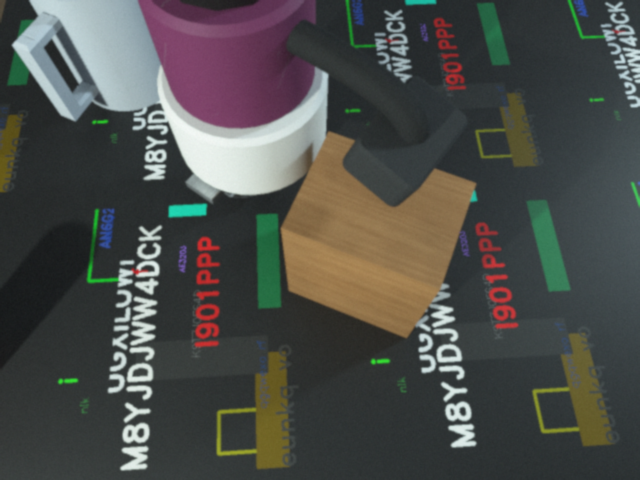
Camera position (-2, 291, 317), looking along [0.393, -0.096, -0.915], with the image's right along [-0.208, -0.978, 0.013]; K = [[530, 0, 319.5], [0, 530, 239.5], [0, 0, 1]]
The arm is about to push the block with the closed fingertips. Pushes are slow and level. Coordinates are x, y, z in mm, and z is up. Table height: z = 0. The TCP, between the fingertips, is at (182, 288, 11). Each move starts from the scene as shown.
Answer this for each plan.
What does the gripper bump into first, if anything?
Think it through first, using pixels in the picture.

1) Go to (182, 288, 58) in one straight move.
Path of the gripper's tip: (260, 178) to (253, 137)
Height above the table: 11 mm to 58 mm
Nothing is in the way.
Answer: Nothing

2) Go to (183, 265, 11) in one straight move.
Path of the gripper's tip: (260, 178) to (294, 171)
Height above the table: 11 mm to 11 mm
After 8 mm, the body of the gripper hits the block at (329, 131).
Answer: The block
